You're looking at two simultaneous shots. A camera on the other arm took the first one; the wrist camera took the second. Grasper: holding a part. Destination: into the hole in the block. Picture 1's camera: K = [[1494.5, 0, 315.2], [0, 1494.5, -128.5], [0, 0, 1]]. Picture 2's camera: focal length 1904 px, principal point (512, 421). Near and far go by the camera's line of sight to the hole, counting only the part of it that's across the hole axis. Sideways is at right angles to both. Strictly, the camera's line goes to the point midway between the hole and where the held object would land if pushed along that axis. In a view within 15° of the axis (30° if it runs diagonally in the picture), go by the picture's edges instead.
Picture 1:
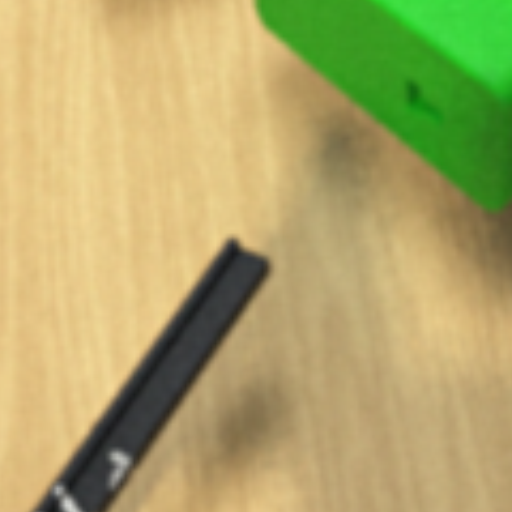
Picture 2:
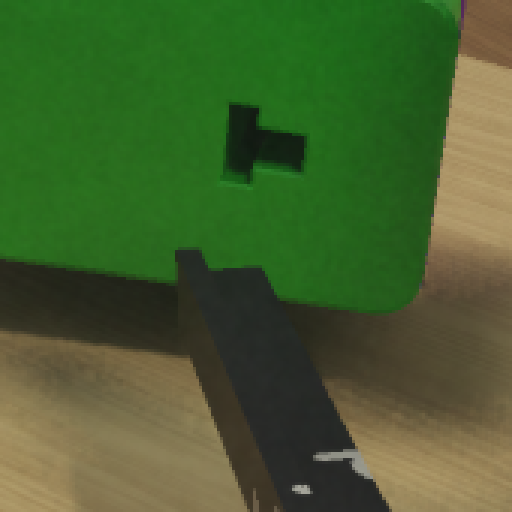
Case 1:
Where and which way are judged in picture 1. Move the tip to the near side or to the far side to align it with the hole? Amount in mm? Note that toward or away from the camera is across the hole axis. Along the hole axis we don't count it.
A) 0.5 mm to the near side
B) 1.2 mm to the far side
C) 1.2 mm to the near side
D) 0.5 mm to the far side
C
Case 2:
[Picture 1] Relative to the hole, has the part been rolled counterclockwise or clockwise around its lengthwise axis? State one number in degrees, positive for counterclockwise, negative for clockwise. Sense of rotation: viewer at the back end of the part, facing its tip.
+8
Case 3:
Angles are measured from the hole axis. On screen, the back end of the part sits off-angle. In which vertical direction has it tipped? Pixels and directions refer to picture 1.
Down
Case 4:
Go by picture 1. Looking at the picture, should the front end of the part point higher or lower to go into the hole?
lower
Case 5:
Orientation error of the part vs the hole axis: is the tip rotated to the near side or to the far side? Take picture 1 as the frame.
far side
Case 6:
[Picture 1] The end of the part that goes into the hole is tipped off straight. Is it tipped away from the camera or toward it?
away
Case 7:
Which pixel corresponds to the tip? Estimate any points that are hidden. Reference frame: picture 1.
(253, 255)
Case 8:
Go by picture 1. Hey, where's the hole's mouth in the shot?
(423, 106)
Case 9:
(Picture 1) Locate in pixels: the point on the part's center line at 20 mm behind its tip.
(188, 347)
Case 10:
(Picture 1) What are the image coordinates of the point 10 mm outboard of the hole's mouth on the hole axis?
(386, 137)
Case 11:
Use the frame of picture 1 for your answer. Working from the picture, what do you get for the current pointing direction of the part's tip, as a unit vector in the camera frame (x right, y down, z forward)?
[0.51, -0.61, 0.61]
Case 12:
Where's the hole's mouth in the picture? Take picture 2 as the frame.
(264, 149)
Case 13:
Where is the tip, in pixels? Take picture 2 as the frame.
(218, 285)
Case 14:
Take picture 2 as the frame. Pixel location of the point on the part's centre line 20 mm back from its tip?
(256, 367)
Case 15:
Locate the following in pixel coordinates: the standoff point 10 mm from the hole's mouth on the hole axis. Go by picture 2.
(254, 172)
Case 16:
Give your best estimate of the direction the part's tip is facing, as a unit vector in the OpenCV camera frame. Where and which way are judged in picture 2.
[-0.29, -0.40, 0.87]
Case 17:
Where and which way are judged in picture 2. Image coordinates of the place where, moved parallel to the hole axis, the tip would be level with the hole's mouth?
(267, 164)
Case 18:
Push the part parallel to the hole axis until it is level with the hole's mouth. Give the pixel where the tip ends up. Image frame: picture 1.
(425, 113)
